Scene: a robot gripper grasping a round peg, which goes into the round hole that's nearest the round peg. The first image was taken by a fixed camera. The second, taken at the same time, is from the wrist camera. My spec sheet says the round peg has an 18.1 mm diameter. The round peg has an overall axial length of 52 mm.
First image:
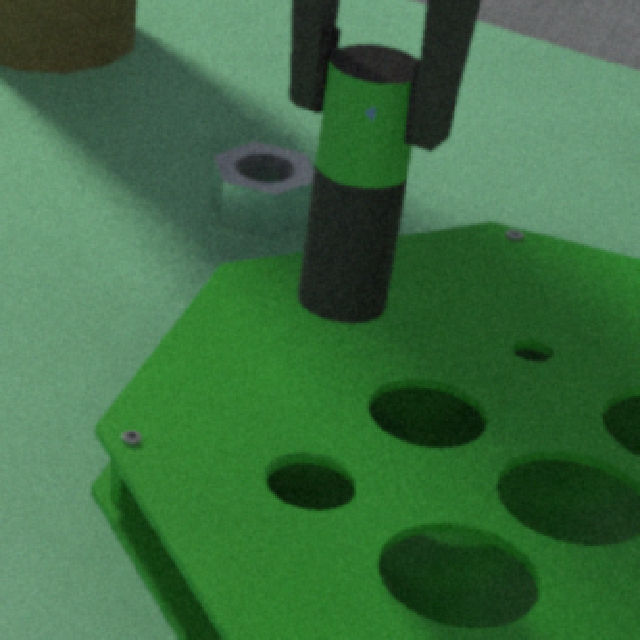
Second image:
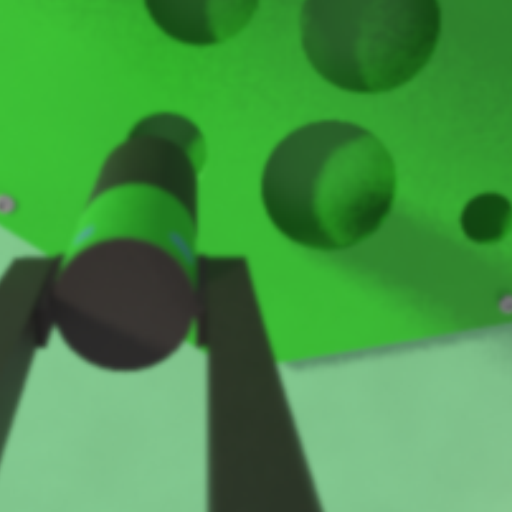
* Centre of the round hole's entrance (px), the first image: (311, 480)
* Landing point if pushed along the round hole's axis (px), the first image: (320, 462)
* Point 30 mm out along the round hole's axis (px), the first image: (326, 361)
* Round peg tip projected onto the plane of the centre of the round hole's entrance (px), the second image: (159, 124)
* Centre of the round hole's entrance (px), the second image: (166, 152)

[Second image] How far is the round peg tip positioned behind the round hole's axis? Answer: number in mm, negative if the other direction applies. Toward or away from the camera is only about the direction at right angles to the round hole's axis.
-6

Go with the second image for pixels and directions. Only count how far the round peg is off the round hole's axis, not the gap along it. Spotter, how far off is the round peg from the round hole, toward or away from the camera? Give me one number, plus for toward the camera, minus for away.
+6 mm
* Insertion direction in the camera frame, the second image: [-0.02, -0.22, 0.97]
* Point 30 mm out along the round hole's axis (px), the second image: (159, 197)
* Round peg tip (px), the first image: (341, 299)
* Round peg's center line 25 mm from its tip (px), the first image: (358, 190)
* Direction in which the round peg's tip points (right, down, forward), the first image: [-0.06, 0.88, 0.46]

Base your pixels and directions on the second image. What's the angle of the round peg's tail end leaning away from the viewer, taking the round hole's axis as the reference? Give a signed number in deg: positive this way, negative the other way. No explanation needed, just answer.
-2

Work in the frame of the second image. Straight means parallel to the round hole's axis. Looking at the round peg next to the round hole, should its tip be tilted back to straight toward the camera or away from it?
Its tip should be tilted back toward the camera.
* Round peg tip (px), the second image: (148, 183)
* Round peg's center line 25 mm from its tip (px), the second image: (138, 230)

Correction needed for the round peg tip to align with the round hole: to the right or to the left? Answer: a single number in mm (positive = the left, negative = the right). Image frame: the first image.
+1
